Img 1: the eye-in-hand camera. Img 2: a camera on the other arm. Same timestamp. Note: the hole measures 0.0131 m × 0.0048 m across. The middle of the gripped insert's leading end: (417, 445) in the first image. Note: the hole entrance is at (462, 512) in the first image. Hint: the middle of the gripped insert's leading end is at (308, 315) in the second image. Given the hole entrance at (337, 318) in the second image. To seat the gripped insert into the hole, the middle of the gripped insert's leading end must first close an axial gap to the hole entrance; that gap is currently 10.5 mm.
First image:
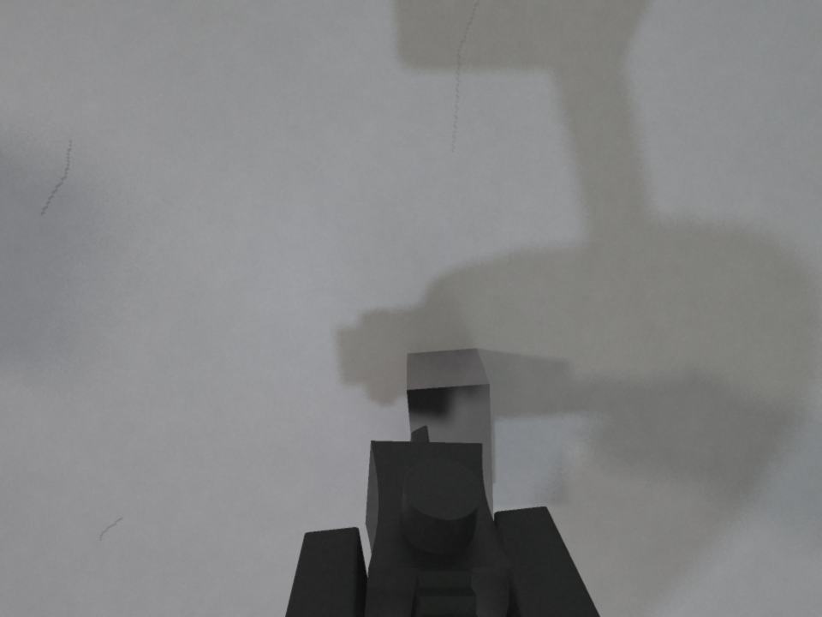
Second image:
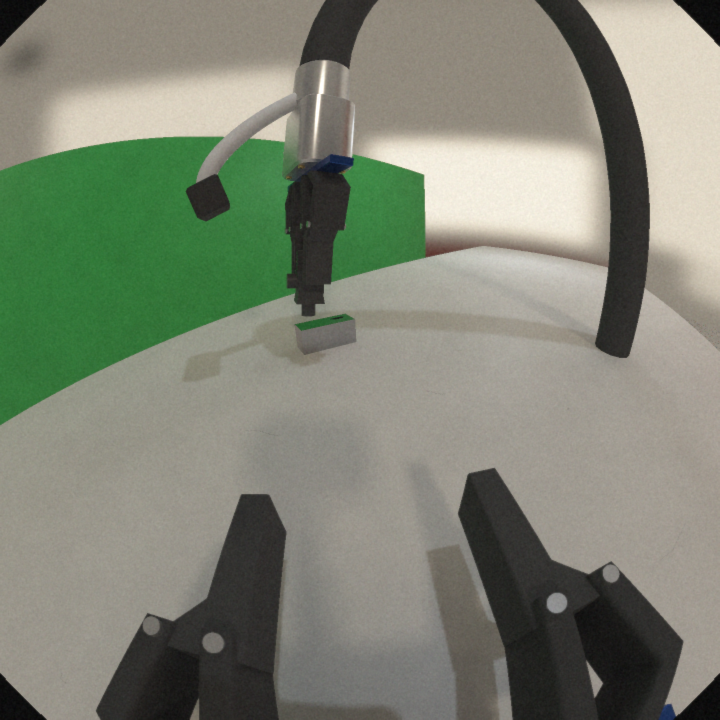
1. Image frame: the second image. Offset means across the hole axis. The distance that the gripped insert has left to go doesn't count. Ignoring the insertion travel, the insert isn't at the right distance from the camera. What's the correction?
Move it farther from the camera.
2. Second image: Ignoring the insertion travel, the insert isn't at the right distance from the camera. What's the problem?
It's too close to the camera.
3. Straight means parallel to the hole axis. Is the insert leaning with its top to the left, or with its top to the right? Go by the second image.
Top to the right
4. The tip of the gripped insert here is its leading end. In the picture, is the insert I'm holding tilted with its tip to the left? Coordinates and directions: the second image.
Yes
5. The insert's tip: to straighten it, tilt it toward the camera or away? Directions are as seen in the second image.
Away, by 5°.
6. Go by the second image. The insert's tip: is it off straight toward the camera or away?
Toward, by 5°.
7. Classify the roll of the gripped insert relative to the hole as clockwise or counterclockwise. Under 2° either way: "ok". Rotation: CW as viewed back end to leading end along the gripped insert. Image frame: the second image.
Clockwise
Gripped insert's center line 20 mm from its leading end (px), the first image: (425, 521)
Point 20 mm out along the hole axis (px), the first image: (472, 579)
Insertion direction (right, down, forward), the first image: [0.00, -0.31, 0.95]
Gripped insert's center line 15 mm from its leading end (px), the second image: (308, 297)
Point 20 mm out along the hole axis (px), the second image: (335, 296)
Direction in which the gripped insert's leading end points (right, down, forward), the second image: [-0.05, 0.94, 0.35]
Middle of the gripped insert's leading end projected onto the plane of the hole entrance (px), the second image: (310, 328)
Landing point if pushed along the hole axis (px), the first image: (416, 419)
